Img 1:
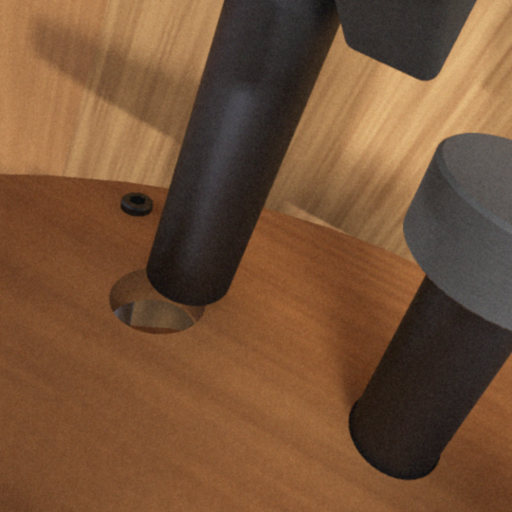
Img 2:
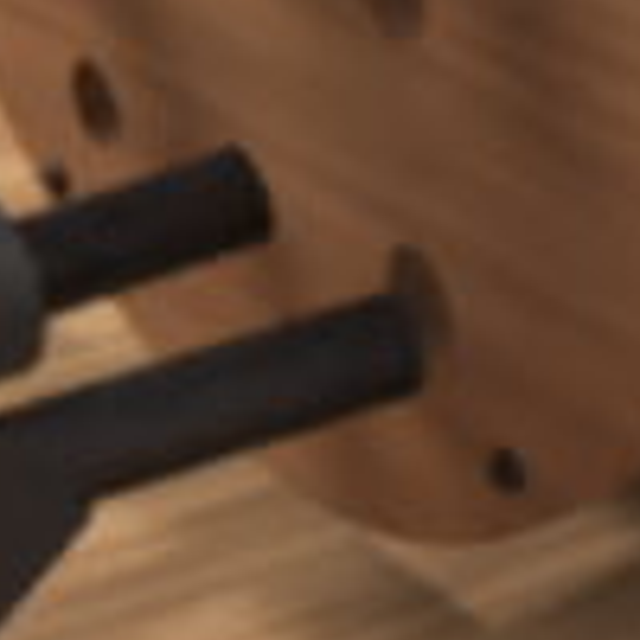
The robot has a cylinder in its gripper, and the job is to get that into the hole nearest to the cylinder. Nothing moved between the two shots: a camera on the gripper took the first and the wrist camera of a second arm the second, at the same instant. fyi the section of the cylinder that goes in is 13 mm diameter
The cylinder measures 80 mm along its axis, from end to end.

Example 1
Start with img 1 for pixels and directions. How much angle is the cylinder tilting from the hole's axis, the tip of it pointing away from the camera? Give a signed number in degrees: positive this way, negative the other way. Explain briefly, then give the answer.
Tip at [189, 273]
30 mm back along its center line: [247, 111]
If it were straight, that would be at [231, 100]
The difference has a component of 5.9 px closer to the camera
At about 3.33 px/mm, that's 5.9 / 3.33 = 1.8 mm
Its tail end leans asin(1.8 / 30) = 3° that way, so its tip points farther from the camera
=> 3

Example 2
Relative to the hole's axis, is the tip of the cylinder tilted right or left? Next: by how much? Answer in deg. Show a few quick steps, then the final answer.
Tip at [189, 273]
30 mm back along its center line: [247, 111]
If it were straight, that would be at [231, 100]
The difference has a component of 17.8 px right
At about 8.08 px/mm, that's 17.8 / 8.08 = 2.2 mm
Its tail end leans asin(2.2 / 30) = 4° that way, so its tip points left
=> Left, 4 deg

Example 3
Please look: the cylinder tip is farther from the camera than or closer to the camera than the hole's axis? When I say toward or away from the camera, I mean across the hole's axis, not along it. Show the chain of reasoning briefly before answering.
Img 1: tip at [189, 273], hole at [158, 299]
Img 2: tip at [398, 343], hole at [419, 300]
Let g be the gap along the axis, d the offset away from img 1's camera, and s the offset to the right in img 1
s ≈ 3.6 mm
In img 1 it looks 4.5 mm out along the axis: 0.72 g + 0.7 d - 0.02 s = 4.5
In img 2 it looks 3.8 mm across the axis (down is positive): 1.0 d - 0.06 s = 3.8
Solving: g = 2.4 mm, d = 4.0 mm
=> Farther

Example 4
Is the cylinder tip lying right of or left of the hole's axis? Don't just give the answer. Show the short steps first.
Tip at [189, 273], hole at [158, 299]
Gap along the axis ≈ 2.4 mm
Pushed straight in, it lands at [186, 285]
Its miss has a component of 24.2 px right
Scale that way ≈ 6.76 px/mm
Offset = 24.2 / 6.76 = 3.6 mm
=> Right
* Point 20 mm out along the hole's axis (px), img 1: [181, 190]
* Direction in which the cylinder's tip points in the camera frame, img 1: [-0.39, 0.74, 0.54]
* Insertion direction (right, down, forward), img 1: [-0.32, 0.79, 0.52]
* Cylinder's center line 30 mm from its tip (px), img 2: [148, 424]
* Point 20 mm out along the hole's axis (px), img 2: [264, 360]
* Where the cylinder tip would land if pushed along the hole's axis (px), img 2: [416, 336]
